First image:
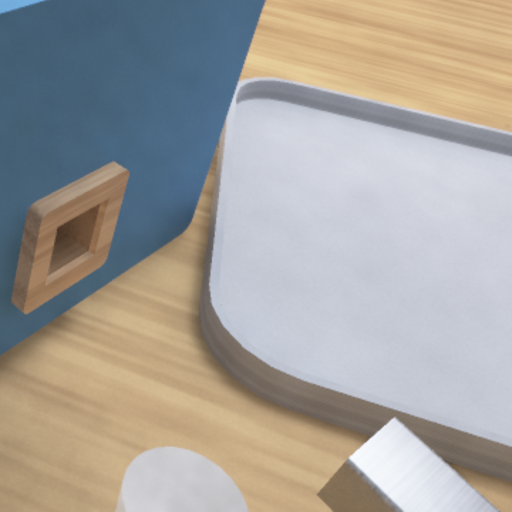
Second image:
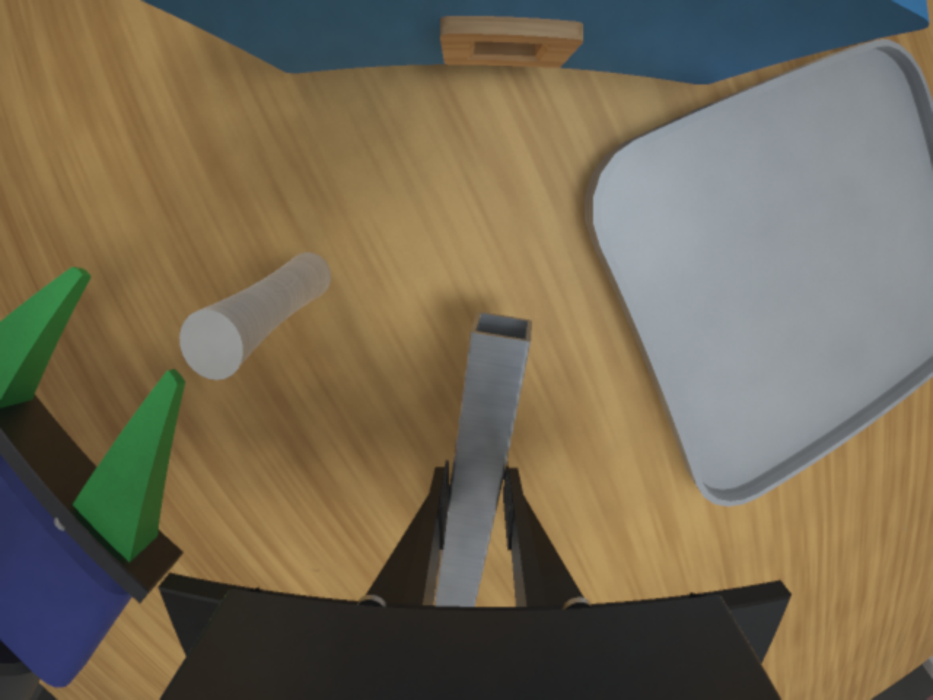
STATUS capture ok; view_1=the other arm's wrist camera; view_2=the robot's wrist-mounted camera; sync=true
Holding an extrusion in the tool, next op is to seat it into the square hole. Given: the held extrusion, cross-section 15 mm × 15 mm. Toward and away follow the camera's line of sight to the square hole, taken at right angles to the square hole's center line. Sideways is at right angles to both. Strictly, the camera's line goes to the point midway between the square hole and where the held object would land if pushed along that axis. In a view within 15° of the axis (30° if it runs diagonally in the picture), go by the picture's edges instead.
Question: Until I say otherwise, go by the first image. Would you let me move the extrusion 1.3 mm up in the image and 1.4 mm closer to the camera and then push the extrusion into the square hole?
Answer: Not yet. Swing the extrusion's back end 9° up in the image, pivoting on its leading end. Roll it 8° clockwise, as seen from its back end. Then make that move, and slide it straight in.
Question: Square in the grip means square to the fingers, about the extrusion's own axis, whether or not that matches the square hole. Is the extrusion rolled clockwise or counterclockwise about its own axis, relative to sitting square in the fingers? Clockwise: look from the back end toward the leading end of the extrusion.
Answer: Counterclockwise
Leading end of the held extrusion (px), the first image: (355, 456)
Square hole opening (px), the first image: (77, 242)
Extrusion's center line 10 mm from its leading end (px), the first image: (404, 503)
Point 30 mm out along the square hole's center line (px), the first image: (184, 320)
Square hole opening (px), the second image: (507, 52)
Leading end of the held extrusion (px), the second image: (502, 325)
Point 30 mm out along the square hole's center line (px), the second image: (506, 174)
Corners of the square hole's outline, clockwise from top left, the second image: (475, 42), (544, 45), (535, 60), (473, 58)
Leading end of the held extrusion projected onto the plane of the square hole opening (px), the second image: (506, 53)
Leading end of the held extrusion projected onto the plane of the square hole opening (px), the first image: (75, 248)
